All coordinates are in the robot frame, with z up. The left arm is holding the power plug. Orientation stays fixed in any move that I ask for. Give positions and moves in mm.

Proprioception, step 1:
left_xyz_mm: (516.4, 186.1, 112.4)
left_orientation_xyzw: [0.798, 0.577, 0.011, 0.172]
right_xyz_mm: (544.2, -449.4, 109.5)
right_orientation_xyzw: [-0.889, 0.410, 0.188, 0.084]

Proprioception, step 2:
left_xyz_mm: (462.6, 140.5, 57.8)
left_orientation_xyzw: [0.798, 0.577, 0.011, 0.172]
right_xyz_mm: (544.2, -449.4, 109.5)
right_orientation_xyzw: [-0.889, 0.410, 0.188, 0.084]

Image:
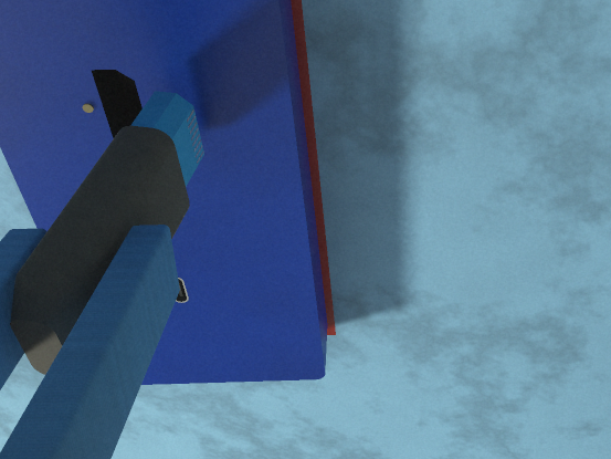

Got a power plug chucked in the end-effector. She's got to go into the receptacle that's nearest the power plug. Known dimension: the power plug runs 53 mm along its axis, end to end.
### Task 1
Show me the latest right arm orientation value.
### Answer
[-0.889, 0.410, 0.188, 0.084]
